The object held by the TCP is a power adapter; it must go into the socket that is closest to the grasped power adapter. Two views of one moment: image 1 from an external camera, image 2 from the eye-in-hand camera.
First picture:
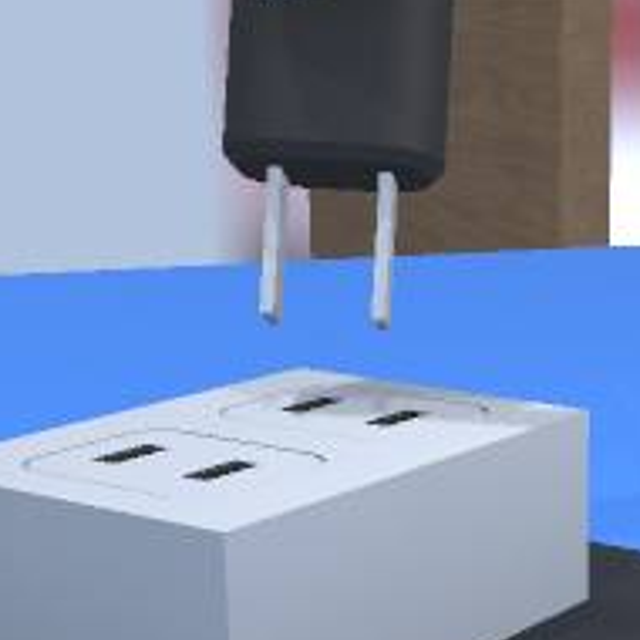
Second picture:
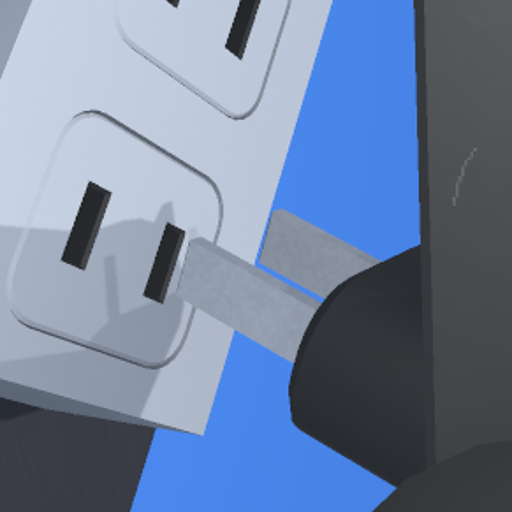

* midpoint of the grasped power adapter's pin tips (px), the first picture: [325, 323]
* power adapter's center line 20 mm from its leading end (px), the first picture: [335, 152]
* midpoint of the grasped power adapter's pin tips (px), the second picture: [228, 248]

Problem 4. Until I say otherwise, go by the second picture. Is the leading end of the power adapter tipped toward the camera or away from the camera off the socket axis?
toward

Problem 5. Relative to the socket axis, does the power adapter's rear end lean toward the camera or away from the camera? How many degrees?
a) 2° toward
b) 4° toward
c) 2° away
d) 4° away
d
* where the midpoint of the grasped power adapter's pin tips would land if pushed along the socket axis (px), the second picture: [147, 240]
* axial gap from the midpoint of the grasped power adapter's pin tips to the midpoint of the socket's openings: 1.0 cm

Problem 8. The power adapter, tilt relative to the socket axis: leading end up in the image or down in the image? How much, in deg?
up, 20°

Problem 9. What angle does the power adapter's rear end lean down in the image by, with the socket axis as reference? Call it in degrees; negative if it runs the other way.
20
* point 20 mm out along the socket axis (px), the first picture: [349, 239]

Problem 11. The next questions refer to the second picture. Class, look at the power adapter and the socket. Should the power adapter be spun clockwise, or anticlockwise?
clockwise

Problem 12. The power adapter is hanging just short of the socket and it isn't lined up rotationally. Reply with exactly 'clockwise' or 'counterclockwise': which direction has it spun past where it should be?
counterclockwise

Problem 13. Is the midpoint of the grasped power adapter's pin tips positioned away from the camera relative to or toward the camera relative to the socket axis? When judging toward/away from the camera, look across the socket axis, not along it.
away

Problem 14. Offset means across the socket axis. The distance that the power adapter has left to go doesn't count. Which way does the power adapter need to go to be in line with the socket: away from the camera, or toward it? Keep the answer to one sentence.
It needs to go toward the camera.
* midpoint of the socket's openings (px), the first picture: [353, 411]

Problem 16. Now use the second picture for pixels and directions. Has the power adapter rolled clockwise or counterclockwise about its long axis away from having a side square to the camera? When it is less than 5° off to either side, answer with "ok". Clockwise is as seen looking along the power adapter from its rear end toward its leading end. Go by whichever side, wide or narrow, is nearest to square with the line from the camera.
counterclockwise
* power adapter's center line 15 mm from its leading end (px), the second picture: [345, 312]
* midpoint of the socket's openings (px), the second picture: [127, 245]
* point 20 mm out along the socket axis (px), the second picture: [291, 262]
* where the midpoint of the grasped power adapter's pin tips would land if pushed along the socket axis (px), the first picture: [328, 410]
